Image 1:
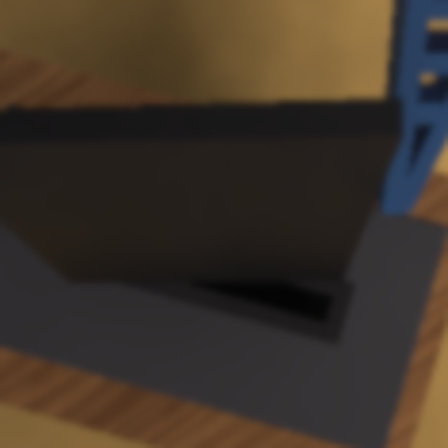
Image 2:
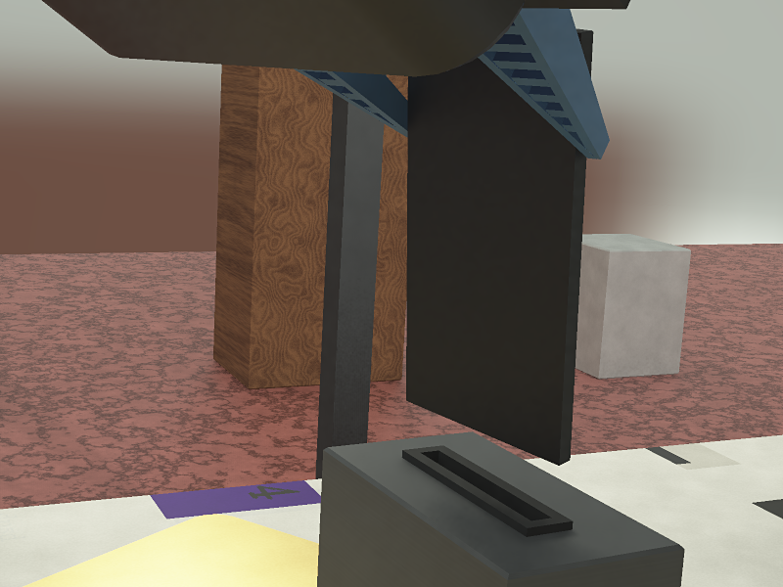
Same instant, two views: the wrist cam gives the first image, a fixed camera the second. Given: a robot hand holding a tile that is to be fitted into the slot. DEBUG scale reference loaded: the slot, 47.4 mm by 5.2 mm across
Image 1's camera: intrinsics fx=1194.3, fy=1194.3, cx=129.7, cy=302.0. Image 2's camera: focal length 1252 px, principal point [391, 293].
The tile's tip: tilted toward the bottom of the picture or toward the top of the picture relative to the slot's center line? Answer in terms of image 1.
Down
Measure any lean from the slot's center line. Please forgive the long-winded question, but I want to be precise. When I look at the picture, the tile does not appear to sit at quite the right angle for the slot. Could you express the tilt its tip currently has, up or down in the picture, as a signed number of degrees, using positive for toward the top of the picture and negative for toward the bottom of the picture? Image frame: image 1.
-8°
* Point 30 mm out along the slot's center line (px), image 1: [205, 271]
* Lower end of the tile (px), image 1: [204, 271]
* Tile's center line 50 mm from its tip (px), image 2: [490, 213]
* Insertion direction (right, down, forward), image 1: [0.04, -0.01, 1.00]
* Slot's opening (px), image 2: [481, 483]
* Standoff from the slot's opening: 12.5 mm
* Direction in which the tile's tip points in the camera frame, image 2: [0.00, 0.94, 0.33]
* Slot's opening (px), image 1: [201, 273]
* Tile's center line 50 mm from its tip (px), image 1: [184, 210]
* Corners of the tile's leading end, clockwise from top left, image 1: [70, 262], [342, 258], [343, 280], [70, 283]
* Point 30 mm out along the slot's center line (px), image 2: [490, 353]
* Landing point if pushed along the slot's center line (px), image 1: [203, 272]
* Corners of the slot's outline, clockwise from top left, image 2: [420, 452], [438, 450], [552, 517], [531, 520]
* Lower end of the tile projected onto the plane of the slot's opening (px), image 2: [480, 482]
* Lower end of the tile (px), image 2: [483, 429]
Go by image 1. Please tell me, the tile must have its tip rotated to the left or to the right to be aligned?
To the left.
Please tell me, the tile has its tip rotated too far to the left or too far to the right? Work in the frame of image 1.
Too far to the right.
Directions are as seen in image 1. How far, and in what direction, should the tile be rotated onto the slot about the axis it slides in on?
16 degrees clockwise
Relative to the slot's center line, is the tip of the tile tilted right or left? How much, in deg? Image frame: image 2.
Right, 2°
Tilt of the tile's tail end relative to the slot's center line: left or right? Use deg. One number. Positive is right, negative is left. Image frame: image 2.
-2
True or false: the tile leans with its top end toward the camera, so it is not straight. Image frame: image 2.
True
